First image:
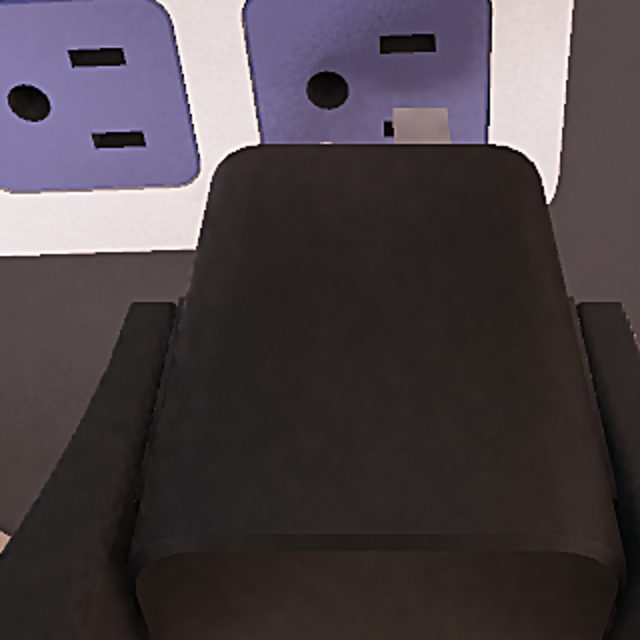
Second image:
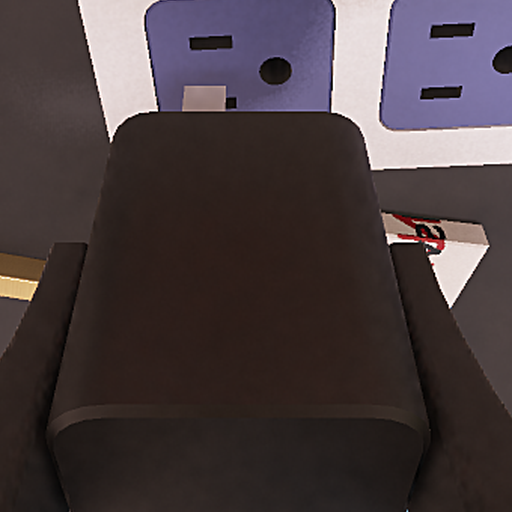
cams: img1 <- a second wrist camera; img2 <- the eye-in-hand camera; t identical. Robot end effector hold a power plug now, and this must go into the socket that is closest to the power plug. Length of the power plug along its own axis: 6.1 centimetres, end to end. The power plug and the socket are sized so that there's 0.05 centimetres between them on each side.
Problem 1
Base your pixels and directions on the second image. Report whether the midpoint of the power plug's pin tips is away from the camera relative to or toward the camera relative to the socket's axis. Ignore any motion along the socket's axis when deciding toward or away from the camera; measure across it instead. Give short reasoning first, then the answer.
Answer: The second image: leading end at [238, 122], socket at [242, 73]
The first image: leading end at [376, 155], socket at [371, 88]
Let g be the gap along the axis, d the offset away from the second image's camera, and s the offset to the right in the second image
s ≈ -0.9 mm
In the second image it looks 7.8 mm out along the axis: 0.55 g + 0.84 d + 0.01 s = 7.8
In the first image it looks 8.0 mm out along the axis: 0.48 g - 0.88 d + 0.04 s = 8.0
Solving: g = 15.4 mm, d = -0.8 mm
Answer: Toward
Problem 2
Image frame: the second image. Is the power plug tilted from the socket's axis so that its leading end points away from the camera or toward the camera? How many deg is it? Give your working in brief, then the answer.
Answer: If it were straight, the power plug would be seen about 37° from end-on
It's seen about 35° from end-on
Its back end leans 37 - 35 = 2° toward the camera, so its leading end points away from the camera
Answer: Away, 2°
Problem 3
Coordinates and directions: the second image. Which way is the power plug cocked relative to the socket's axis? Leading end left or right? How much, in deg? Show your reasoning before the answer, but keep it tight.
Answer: Leading end at [238, 122]
50 mm back along its center line: [238, 386]
If it were straight, that would be at [242, 397]
The difference has a component of 3.6 px left
At about 9.13 px/mm, that's 3.6 / 9.13 = 0.4 mm
Its back end leans asin(0.4 / 50) = 0° that way
Answer: 0°
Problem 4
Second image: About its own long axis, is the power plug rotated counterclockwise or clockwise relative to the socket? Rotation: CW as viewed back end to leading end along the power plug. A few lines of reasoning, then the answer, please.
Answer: Across its leading end, its midline runs from [187, 122] to [289, 122]
Matched to the socket, that would run from [187, 125] to [289, 120]
So it's rolled about 3° clockwise
Answer: Clockwise
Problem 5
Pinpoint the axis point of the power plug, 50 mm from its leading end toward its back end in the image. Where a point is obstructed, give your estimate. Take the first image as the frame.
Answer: [376, 506]
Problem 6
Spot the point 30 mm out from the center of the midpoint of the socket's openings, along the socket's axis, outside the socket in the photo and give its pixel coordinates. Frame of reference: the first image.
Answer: [367, 221]
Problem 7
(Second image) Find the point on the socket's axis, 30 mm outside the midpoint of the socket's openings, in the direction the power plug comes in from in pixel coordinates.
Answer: [245, 186]
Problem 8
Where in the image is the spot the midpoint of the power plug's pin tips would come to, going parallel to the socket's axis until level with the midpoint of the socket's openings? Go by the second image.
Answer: [237, 69]
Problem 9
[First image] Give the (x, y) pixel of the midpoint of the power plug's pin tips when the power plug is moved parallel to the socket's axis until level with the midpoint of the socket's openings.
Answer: [377, 93]
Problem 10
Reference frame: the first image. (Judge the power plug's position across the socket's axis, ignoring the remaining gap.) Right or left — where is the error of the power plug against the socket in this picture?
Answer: Right
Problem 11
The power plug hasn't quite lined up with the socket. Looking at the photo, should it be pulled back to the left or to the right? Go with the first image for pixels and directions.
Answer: It should be pulled back to the left.
